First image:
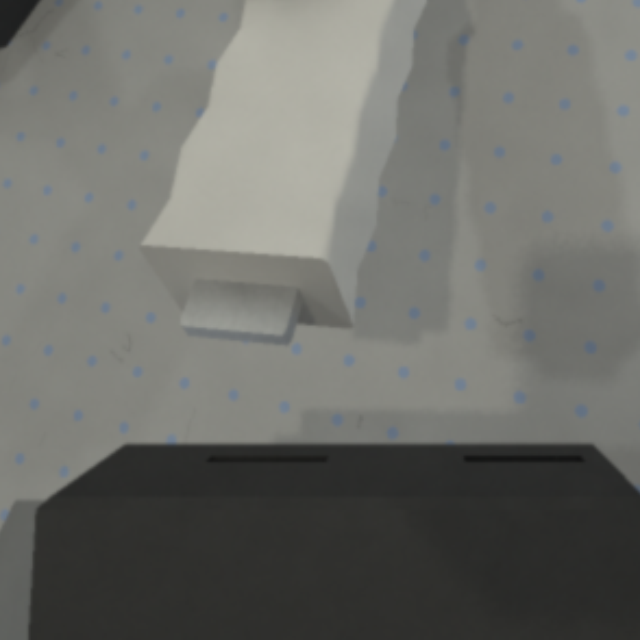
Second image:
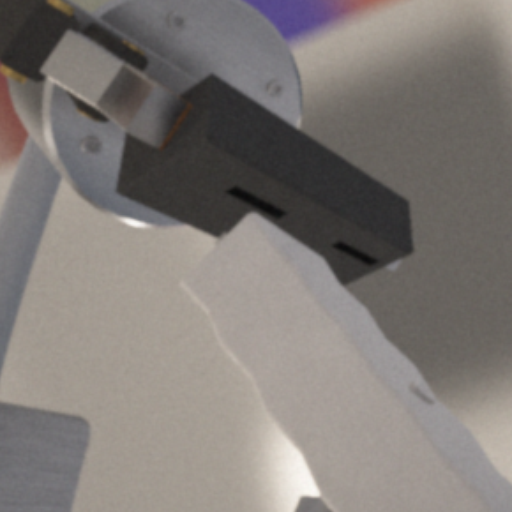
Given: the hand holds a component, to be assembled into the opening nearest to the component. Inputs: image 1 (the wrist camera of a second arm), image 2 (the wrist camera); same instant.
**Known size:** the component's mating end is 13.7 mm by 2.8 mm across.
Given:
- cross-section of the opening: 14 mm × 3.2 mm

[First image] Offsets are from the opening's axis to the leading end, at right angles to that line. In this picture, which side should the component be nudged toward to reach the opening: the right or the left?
It should be nudged toward the right.

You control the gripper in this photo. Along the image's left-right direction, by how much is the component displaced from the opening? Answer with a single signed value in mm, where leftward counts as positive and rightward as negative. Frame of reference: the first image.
+4.3 mm

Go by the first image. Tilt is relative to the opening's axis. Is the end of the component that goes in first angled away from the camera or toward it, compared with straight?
toward

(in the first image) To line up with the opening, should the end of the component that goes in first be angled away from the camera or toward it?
away

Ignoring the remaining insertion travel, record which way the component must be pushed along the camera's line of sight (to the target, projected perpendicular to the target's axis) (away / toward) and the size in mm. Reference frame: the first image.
Toward, 2.4 mm

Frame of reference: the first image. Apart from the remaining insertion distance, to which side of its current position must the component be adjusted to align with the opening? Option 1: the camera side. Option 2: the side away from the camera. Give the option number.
1

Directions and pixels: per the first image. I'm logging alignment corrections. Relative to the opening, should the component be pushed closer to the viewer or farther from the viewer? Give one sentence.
It should be pushed closer to the viewer.

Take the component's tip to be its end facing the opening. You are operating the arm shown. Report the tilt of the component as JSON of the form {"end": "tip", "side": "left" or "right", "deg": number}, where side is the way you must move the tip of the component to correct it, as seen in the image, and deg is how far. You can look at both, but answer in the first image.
{"end": "tip", "side": "right", "deg": 14.5}

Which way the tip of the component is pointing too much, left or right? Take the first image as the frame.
It points too much to the left.

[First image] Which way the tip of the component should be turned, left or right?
It should be turned to the right.
